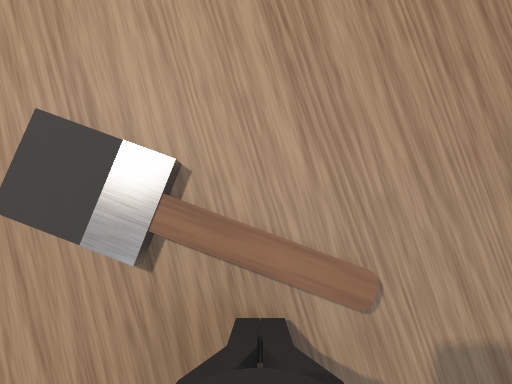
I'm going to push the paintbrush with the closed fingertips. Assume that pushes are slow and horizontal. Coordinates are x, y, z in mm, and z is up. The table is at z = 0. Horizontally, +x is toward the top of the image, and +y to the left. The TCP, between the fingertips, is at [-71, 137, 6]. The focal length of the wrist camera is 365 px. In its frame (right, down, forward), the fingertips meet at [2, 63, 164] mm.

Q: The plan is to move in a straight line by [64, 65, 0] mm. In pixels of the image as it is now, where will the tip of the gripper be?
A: [123, 189]

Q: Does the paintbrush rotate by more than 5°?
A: No.
